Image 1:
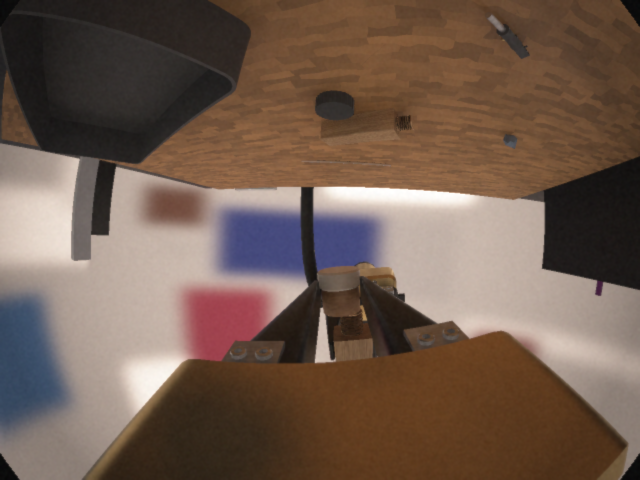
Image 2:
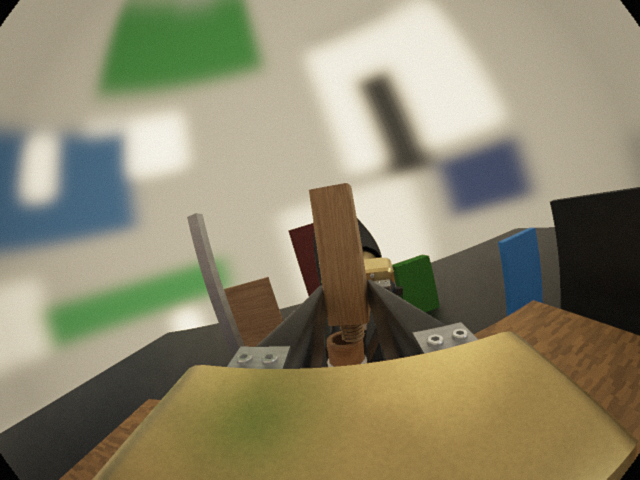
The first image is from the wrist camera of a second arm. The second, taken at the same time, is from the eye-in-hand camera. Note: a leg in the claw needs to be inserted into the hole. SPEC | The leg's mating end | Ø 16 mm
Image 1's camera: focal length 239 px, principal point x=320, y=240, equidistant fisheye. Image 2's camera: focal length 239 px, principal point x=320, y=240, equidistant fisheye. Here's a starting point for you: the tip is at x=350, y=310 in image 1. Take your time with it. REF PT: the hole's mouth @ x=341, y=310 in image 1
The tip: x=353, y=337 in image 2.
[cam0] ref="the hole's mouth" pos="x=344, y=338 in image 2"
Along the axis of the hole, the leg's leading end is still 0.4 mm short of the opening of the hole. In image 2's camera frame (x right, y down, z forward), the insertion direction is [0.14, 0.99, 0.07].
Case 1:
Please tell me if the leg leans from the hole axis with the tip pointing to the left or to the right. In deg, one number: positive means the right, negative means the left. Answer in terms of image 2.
1.2
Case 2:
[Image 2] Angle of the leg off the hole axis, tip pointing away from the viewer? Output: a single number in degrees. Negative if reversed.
1.4
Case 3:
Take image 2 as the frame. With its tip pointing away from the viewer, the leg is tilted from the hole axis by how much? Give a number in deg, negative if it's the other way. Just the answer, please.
1.4
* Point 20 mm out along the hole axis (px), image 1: x=344, y=336
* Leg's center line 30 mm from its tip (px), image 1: x=353, y=348
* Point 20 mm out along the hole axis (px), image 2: x=341, y=312
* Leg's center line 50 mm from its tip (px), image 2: x=343, y=267
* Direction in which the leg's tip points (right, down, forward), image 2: [0.16, 0.98, 0.09]
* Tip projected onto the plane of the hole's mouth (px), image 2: x=353, y=337
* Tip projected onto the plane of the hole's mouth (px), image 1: x=350, y=310
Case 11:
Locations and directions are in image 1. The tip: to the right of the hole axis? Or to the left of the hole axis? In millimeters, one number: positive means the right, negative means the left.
6.1
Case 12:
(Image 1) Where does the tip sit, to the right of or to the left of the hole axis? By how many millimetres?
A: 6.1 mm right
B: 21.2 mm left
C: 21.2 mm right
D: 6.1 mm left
A
